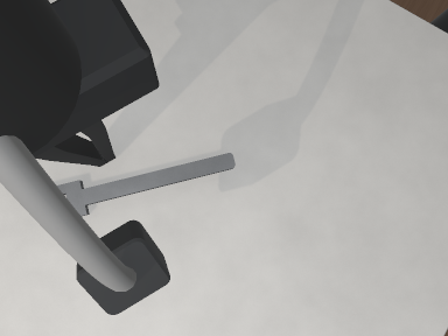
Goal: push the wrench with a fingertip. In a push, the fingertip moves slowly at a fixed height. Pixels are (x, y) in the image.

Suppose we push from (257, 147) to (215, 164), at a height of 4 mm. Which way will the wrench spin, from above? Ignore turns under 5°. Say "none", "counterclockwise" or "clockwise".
none
